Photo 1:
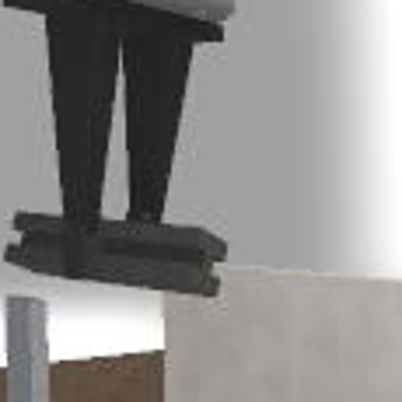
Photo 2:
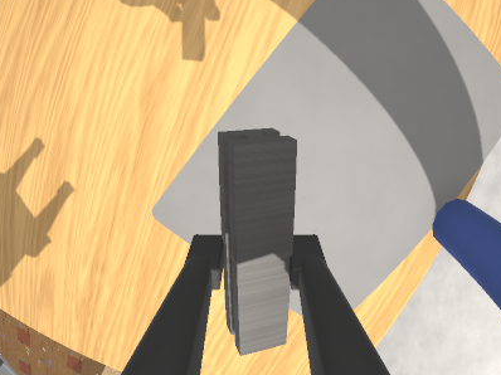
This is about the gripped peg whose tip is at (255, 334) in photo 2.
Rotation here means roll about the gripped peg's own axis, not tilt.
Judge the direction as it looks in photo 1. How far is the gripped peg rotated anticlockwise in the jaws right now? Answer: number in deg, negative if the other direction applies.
-20
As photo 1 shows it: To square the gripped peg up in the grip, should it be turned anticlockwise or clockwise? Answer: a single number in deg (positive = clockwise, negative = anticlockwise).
-20
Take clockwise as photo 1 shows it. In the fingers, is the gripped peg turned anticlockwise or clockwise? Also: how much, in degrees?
Clockwise, 20 degrees
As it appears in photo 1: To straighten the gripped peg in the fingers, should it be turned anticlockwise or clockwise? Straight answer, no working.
Anticlockwise
